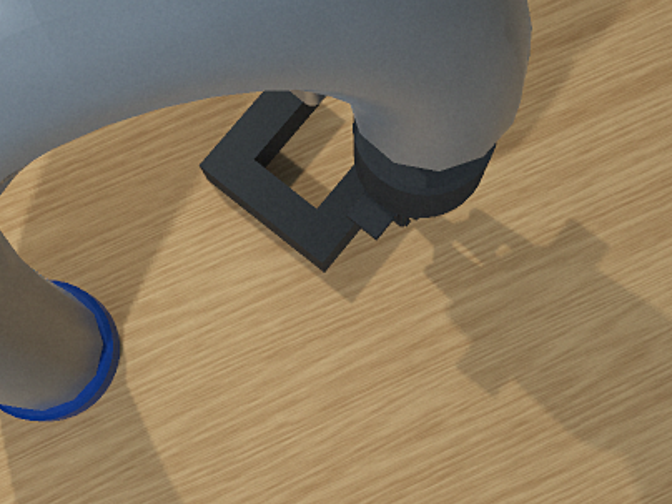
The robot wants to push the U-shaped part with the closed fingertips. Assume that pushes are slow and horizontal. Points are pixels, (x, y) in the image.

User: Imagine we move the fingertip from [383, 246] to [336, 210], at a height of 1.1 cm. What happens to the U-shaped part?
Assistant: It slides along with almost no turn.
